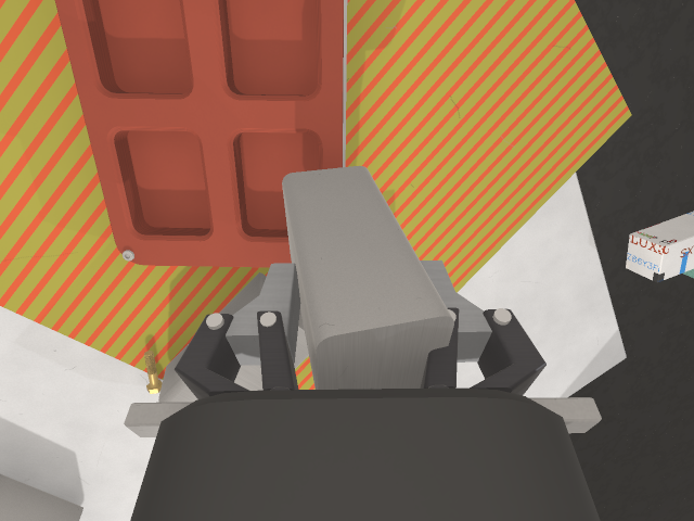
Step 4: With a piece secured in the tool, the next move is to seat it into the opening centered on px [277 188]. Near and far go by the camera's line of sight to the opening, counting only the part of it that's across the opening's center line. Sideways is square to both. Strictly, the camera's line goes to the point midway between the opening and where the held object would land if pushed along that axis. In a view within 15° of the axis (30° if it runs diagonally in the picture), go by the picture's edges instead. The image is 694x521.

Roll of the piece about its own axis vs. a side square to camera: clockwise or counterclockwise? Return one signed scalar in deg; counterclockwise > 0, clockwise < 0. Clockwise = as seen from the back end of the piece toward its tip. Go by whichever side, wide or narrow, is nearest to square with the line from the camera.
-14

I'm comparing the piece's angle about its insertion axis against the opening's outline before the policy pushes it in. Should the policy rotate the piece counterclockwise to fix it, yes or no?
No.

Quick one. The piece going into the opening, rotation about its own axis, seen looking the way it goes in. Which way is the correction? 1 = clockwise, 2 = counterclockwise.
1

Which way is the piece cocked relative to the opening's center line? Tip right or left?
Left

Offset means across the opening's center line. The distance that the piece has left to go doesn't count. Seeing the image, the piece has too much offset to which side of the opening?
The right

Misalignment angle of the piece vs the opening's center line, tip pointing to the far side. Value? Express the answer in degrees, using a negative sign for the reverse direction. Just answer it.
-9

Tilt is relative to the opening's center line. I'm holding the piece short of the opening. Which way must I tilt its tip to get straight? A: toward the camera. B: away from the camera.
B

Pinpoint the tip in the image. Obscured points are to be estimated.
(327, 217)

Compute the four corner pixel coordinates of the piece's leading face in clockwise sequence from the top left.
(280, 173), (369, 164), (365, 253), (291, 264)

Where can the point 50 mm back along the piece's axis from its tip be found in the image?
(357, 304)

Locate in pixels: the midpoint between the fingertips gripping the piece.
(356, 279)

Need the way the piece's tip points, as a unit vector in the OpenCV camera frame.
[-0.22, -0.64, 0.74]

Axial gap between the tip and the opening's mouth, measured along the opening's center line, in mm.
11.1 mm

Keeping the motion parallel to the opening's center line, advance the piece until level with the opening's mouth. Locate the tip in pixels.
(329, 210)
